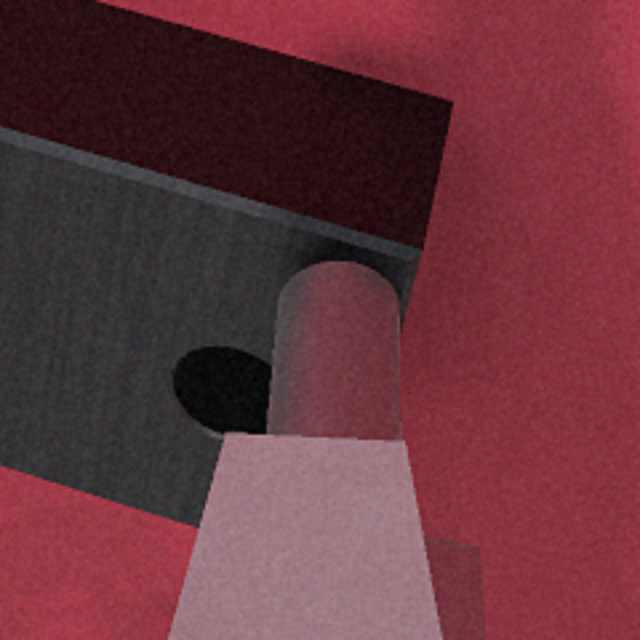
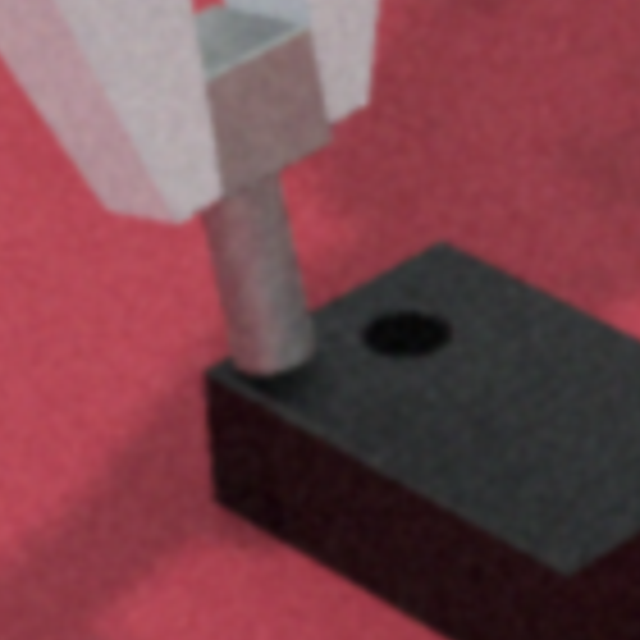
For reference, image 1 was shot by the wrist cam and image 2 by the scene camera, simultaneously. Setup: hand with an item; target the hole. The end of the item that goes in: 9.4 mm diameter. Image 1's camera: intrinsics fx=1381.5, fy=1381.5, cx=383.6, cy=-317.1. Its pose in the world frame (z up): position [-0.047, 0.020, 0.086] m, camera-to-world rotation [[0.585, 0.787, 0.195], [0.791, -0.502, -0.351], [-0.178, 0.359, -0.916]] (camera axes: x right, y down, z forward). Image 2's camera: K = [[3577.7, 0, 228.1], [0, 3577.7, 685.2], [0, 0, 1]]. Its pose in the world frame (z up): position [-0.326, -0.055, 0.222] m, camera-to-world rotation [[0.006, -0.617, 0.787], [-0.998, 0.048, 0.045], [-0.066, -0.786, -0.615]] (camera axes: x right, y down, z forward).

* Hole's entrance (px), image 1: (230, 395)
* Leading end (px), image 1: (338, 307)
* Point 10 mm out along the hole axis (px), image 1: (193, 505)
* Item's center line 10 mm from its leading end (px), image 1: (334, 420)
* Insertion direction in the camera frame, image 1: [0.18, -0.36, 0.92]
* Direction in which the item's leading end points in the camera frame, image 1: [0.00, -0.38, 0.93]
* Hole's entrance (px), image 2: (406, 332)
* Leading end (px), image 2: (274, 352)
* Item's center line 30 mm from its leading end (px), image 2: (220, 103)
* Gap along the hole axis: 1 mm
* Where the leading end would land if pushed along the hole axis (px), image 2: (274, 360)
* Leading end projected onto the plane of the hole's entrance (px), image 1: (341, 297)
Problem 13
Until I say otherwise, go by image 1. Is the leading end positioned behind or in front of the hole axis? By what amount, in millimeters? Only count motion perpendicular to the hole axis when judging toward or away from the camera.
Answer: In front, 14 mm
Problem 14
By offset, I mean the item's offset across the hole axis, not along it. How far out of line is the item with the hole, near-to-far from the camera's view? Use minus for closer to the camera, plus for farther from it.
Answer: -14 mm
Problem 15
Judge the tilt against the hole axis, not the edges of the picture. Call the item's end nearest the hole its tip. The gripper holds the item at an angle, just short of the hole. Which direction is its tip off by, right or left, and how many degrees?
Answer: Left, 10 degrees
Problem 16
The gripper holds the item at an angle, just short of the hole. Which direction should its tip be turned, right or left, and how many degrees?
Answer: Right, 10 degrees
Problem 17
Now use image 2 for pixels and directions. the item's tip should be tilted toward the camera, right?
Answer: no
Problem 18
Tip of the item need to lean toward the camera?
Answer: No
